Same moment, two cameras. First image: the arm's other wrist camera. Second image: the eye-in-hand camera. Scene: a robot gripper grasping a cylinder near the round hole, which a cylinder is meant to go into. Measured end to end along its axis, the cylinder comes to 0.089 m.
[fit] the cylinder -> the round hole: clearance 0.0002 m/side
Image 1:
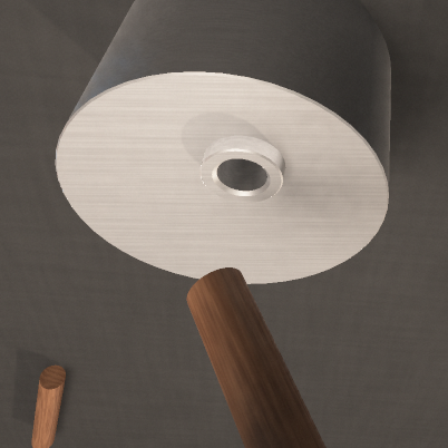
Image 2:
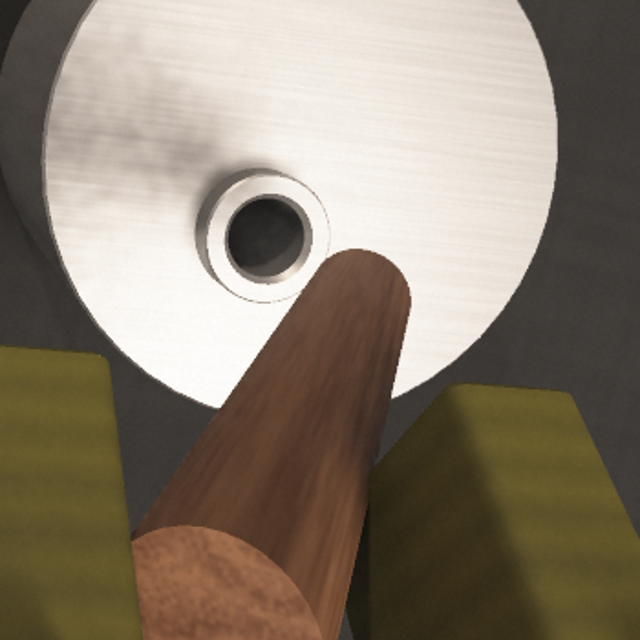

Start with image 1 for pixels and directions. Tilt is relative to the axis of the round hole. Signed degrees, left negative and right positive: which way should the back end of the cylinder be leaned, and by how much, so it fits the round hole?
-30°
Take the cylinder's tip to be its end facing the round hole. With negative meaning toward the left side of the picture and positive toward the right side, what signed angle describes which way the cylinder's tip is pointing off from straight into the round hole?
-30°
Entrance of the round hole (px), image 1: [241, 178]
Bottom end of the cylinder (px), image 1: [215, 288]
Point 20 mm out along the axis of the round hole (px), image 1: [224, 247]
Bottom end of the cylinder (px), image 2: [360, 296]
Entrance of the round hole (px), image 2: [268, 239]
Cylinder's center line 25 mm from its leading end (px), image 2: [338, 344]
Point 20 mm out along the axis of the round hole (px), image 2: [325, 274]
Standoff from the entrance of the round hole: 30.2 mm
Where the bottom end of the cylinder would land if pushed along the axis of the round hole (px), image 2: [267, 239]
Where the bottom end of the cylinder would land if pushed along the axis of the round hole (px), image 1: [242, 178]
